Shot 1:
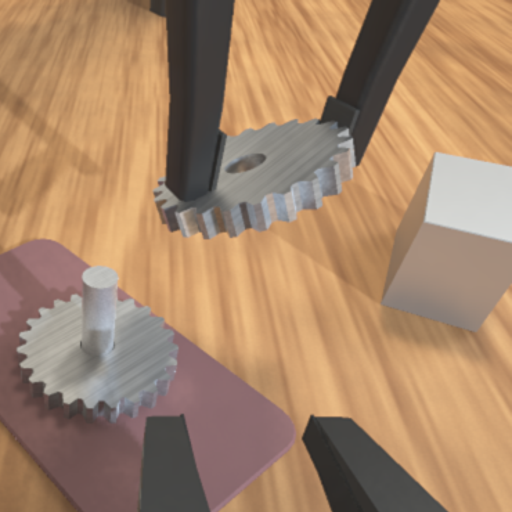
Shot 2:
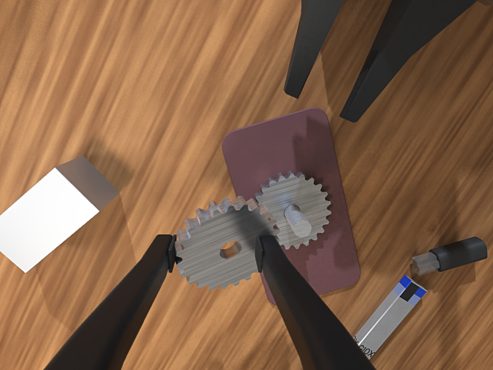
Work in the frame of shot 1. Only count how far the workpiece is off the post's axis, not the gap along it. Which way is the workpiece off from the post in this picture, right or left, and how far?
Right, 38.6 mm

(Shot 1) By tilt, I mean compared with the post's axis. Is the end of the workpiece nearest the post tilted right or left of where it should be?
right

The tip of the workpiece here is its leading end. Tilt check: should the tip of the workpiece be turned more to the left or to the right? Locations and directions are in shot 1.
left

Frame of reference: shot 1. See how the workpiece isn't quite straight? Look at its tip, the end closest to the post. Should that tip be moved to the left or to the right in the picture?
Left

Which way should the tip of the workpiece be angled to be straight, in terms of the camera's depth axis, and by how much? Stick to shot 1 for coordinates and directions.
Away from the camera, 5°

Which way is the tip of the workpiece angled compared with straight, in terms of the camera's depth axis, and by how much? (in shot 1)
Toward the camera, 5°

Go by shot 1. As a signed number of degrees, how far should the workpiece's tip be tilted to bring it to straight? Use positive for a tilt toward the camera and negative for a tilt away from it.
-5°

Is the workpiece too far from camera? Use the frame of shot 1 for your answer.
Yes

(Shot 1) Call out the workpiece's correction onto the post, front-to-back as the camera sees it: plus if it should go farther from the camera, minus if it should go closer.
-22.3 mm
